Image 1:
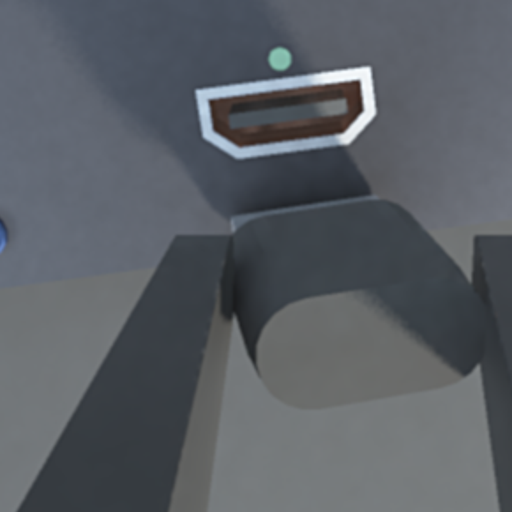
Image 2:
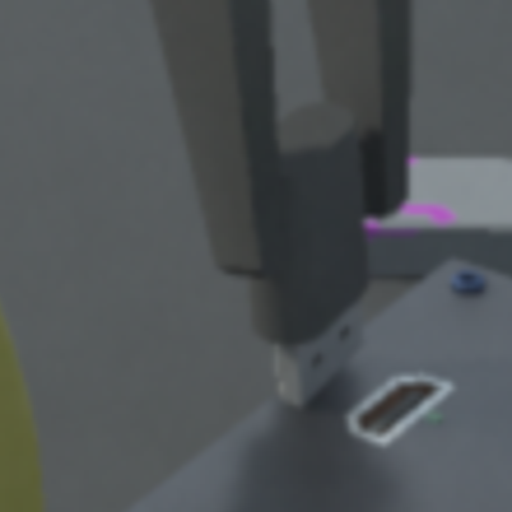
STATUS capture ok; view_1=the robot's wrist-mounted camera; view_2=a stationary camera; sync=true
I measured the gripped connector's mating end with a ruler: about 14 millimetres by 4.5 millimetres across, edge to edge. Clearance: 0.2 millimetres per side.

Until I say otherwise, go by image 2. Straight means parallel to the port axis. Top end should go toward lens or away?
away
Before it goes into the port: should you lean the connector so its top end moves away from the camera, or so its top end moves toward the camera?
away
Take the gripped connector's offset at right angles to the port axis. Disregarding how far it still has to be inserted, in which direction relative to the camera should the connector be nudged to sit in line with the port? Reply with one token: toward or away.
toward
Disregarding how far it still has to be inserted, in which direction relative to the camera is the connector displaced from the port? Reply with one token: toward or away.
away
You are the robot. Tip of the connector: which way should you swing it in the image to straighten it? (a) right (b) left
b
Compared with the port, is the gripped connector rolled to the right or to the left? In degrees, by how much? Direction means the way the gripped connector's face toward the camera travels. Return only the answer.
1° left
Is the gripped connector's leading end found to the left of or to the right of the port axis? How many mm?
9.5 mm left
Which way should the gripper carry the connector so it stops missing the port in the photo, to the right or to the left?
It should carry it to the right.
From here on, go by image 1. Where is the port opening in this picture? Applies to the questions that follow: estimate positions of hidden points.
(288, 115)
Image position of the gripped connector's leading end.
(306, 227)
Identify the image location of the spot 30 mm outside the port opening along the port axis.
(286, 172)
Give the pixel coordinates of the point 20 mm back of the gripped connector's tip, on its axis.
(344, 292)
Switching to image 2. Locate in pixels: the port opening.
(395, 406)
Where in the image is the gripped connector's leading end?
(317, 372)
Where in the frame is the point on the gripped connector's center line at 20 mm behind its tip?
(305, 228)
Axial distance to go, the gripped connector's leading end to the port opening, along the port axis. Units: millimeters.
1.1 mm
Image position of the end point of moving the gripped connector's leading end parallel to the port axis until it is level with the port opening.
(316, 380)
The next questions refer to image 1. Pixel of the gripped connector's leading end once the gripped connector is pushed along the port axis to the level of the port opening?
(305, 225)
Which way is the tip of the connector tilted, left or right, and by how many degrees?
Left, 8 degrees
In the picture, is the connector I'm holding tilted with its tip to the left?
Yes
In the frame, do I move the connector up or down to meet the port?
up
